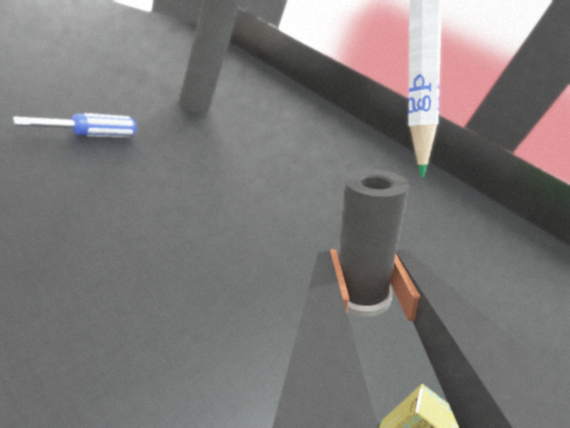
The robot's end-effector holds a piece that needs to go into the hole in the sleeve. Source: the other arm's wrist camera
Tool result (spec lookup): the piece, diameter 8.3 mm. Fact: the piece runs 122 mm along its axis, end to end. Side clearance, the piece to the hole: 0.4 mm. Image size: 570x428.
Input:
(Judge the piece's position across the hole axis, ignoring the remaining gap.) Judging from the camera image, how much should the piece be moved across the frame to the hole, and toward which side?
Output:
12.6 mm toward the left

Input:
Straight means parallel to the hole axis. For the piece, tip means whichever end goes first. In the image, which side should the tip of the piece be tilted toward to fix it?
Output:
Left

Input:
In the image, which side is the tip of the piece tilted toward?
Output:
Right

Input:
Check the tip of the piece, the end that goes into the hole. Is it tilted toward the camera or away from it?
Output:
Toward the camera
